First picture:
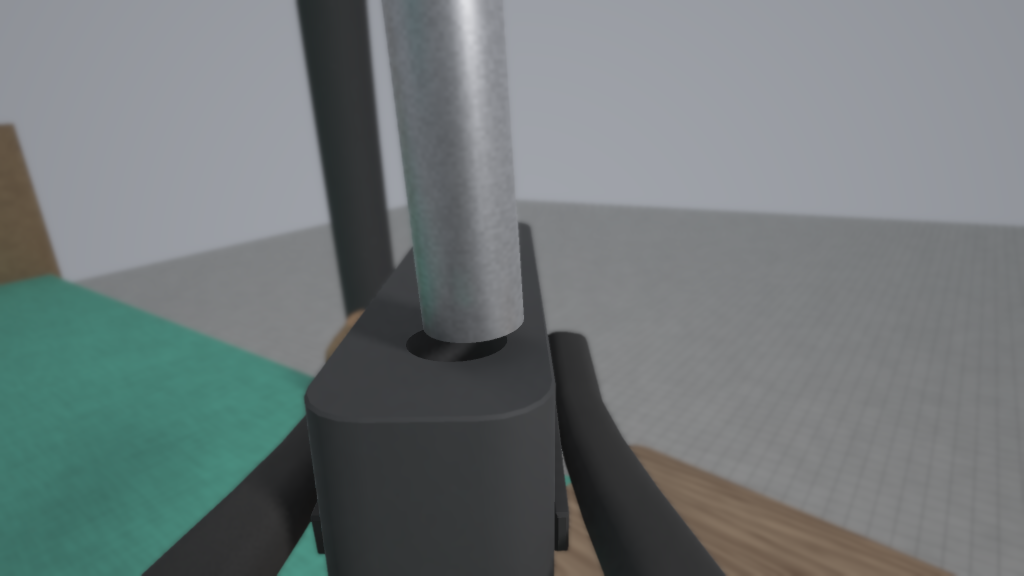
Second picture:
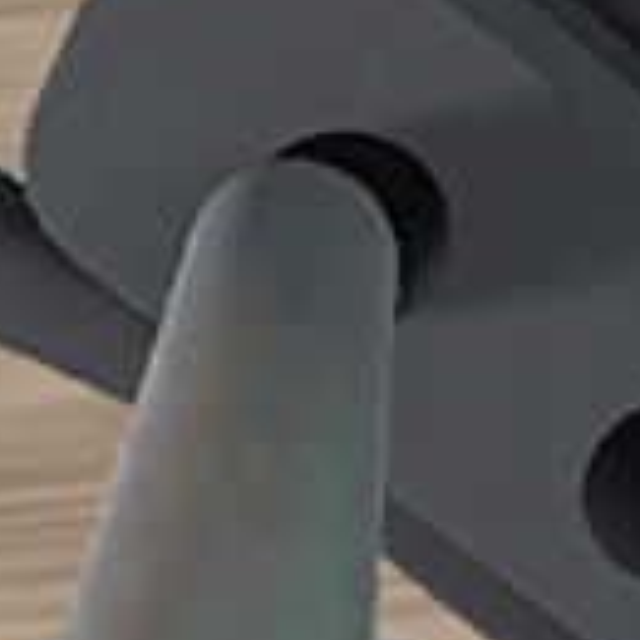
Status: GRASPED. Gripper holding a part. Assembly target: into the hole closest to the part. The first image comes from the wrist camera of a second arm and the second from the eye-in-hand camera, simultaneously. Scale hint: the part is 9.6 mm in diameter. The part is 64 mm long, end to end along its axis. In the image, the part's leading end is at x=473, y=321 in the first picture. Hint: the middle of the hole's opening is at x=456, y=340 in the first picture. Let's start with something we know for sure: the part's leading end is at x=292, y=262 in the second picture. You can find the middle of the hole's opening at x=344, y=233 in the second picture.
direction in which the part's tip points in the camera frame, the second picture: [0.03, -0.33, 0.94]
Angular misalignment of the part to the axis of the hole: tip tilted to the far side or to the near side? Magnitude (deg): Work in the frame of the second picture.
3.8° to the far side
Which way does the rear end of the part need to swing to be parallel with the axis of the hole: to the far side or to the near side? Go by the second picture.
far side
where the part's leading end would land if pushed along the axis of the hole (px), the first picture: x=474, y=346
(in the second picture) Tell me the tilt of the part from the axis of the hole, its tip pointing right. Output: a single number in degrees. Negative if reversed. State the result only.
0.7
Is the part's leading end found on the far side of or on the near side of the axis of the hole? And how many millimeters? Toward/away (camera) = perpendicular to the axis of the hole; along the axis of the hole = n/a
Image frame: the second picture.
0.8 mm to the far side
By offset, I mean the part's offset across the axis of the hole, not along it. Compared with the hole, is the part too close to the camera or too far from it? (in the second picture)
Too far
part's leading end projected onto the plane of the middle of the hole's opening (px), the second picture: x=295, y=244
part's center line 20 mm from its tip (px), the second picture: x=267, y=395
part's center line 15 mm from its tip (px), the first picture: x=458, y=162
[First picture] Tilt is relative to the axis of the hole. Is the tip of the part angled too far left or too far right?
Too far right
